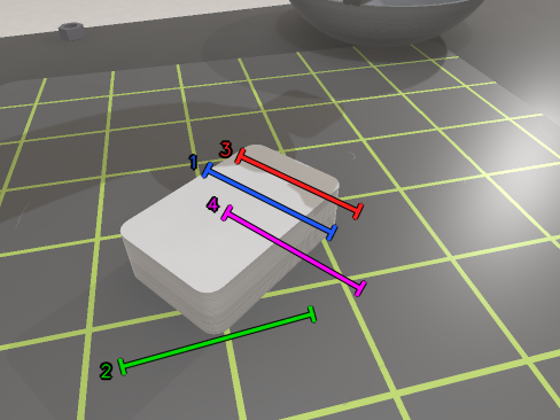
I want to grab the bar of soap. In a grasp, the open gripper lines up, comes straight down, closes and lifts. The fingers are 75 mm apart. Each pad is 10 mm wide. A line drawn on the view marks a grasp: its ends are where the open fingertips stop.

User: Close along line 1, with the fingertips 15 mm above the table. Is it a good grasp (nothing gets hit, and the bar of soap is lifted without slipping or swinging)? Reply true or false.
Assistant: true
